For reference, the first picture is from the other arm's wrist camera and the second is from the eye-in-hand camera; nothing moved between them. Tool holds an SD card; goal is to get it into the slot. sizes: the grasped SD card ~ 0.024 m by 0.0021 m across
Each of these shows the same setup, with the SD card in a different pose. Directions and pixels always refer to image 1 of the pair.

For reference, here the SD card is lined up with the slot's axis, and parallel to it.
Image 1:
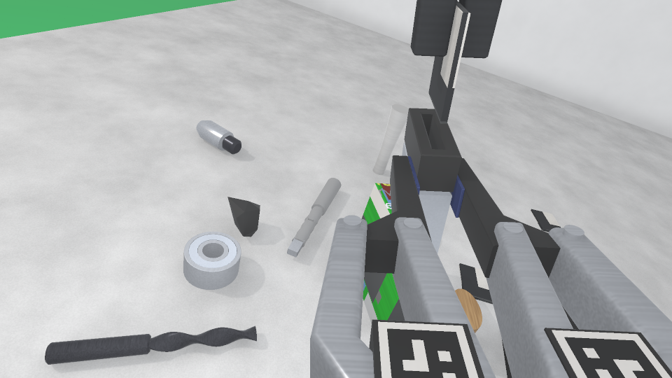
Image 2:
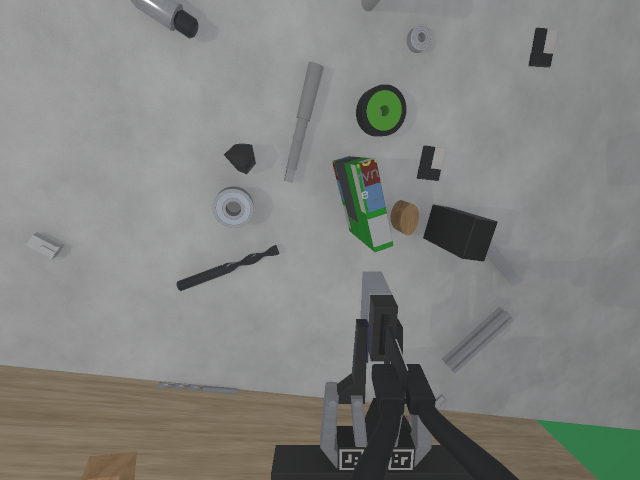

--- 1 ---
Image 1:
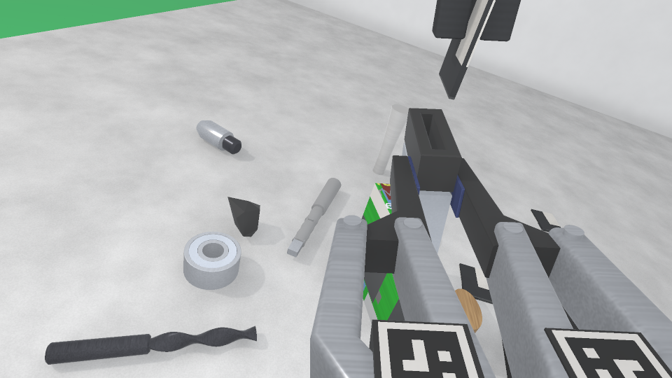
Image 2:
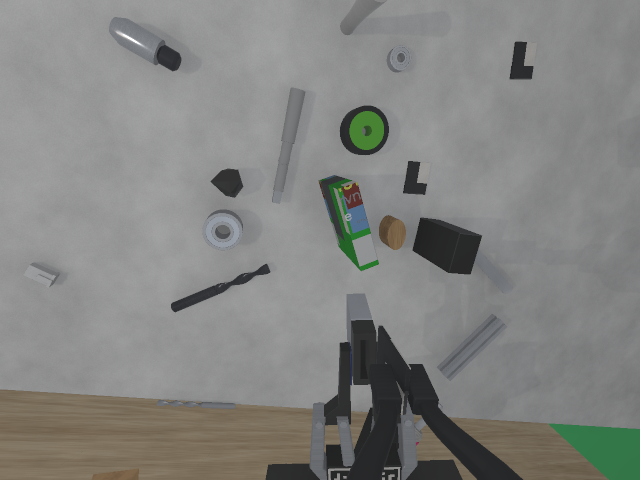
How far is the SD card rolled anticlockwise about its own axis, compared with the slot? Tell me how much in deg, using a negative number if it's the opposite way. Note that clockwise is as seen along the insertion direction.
-2
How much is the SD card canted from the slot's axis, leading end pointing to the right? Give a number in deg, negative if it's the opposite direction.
-10
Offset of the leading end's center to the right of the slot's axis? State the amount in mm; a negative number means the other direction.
1.6
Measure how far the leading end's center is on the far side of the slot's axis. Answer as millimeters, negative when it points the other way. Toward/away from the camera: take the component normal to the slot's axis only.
17.5
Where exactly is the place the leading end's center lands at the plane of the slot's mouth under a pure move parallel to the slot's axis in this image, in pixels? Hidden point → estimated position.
(441, 109)

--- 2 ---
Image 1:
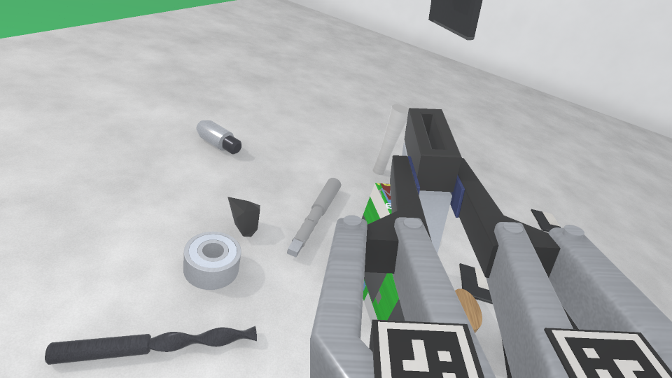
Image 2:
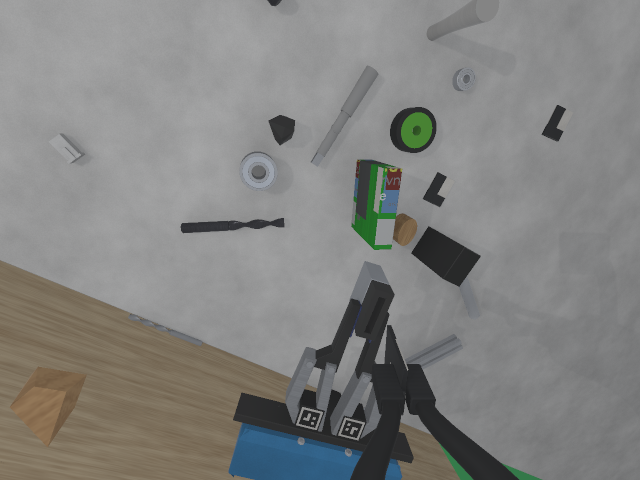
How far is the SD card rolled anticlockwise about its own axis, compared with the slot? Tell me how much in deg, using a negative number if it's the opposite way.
18
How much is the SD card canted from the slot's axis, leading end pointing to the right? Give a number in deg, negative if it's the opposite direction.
0
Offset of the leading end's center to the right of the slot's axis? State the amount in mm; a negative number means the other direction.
-0.8
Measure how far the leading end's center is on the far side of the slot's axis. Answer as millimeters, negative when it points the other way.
2.9
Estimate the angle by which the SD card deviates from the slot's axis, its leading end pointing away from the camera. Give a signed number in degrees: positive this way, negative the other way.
0
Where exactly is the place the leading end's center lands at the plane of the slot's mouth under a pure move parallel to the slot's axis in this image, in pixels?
(431, 125)
